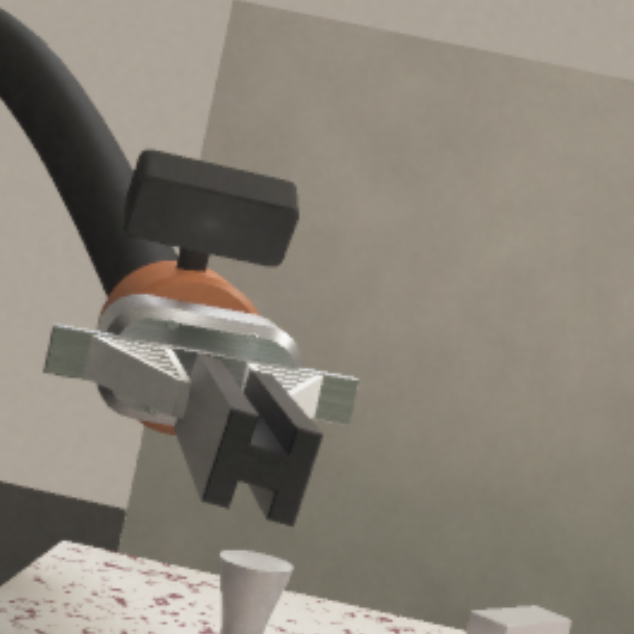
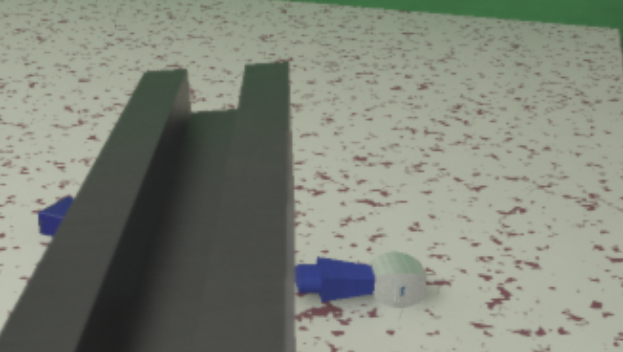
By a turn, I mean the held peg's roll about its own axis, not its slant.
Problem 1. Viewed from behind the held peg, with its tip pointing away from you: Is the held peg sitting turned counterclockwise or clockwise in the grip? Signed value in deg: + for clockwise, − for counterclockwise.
-6
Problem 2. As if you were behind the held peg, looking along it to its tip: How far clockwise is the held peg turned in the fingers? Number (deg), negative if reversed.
-6
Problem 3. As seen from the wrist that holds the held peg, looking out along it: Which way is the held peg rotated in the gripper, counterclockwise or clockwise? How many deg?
6° counterclockwise
